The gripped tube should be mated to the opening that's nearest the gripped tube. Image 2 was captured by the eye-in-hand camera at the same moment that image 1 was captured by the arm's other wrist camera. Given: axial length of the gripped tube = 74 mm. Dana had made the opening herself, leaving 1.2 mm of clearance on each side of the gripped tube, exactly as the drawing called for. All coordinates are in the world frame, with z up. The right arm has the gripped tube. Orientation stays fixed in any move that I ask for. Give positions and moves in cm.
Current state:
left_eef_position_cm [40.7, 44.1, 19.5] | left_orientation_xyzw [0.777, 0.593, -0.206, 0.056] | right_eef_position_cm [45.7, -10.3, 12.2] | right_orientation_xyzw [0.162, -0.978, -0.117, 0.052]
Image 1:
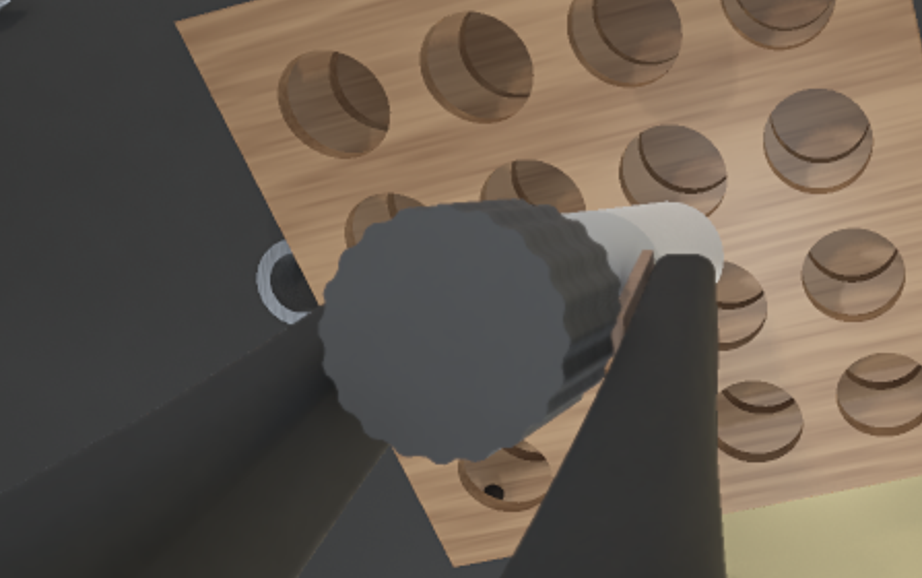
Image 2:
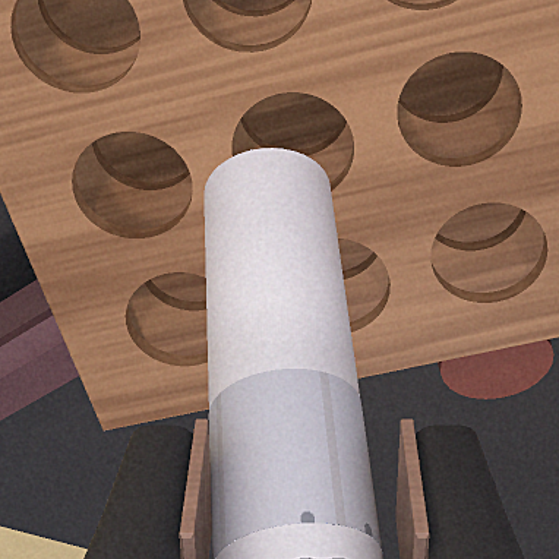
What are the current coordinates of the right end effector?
[45.7, -10.3, 12.2]
